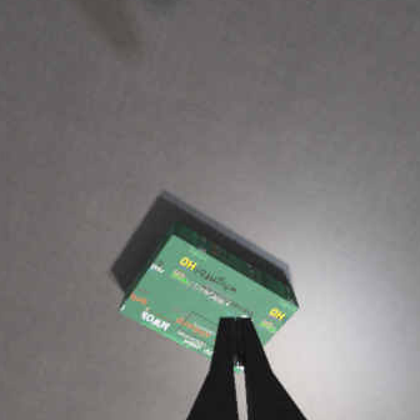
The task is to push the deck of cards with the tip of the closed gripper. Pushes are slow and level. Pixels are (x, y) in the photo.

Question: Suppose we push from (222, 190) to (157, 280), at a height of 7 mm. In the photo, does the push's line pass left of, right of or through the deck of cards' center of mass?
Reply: Left of it

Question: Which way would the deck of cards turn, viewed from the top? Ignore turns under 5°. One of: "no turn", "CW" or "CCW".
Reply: CCW
